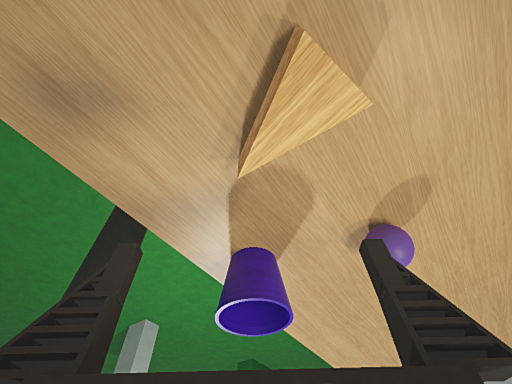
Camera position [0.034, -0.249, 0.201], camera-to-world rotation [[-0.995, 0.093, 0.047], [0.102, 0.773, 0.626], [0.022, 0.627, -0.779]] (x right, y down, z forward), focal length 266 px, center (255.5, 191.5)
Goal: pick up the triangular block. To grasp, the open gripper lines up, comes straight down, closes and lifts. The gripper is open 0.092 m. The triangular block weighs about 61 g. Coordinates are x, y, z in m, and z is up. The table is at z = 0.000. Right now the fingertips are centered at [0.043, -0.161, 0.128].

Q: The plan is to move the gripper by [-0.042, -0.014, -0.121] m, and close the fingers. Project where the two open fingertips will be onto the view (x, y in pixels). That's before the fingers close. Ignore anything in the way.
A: [242, 100] and [367, 99]

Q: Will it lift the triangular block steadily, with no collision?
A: Yes.

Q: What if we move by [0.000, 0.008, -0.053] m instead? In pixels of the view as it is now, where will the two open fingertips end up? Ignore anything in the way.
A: [174, 185] and [329, 183]

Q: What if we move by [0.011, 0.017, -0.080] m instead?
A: [170, 174] and [303, 172]
